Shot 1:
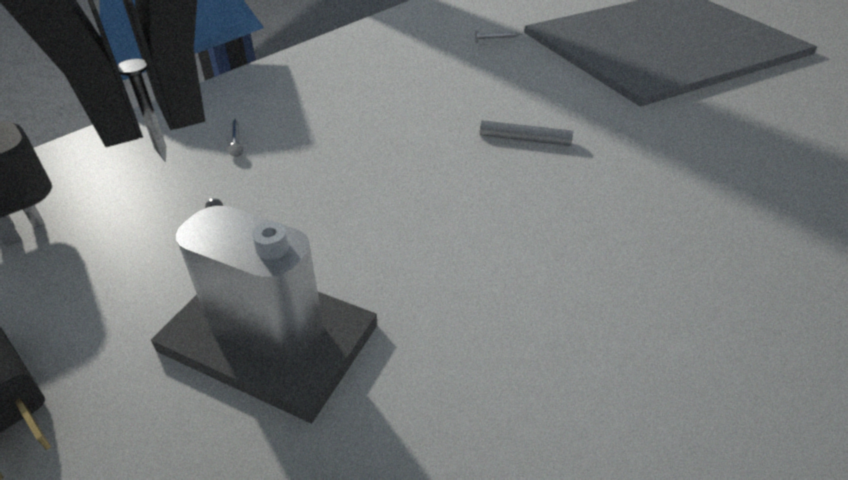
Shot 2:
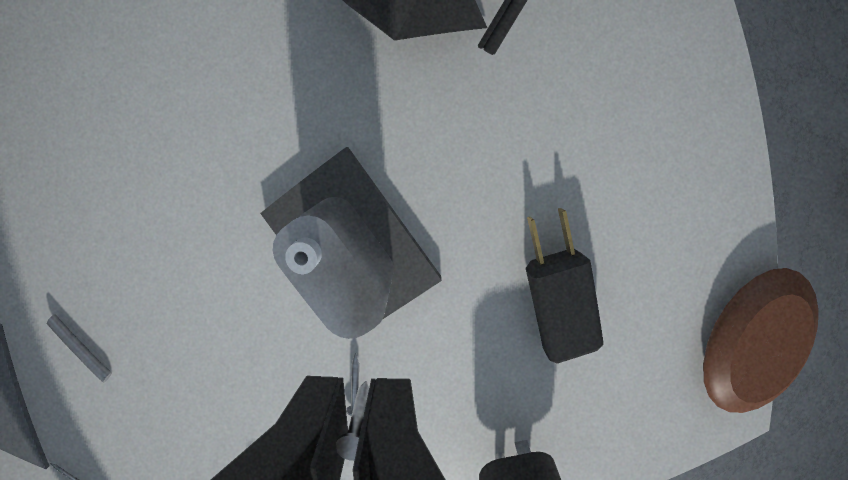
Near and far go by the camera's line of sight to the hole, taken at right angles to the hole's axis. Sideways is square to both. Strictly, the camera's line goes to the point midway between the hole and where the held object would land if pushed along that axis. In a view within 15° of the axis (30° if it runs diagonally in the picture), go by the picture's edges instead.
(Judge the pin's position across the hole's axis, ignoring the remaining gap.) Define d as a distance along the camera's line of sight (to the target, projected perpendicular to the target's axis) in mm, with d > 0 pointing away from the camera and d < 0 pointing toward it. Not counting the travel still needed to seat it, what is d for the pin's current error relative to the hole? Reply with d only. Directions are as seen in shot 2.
21

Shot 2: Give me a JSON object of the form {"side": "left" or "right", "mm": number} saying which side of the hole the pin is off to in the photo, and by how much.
{"side": "right", "mm": 32}

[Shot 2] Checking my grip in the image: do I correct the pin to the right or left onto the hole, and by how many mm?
Left, 32 mm
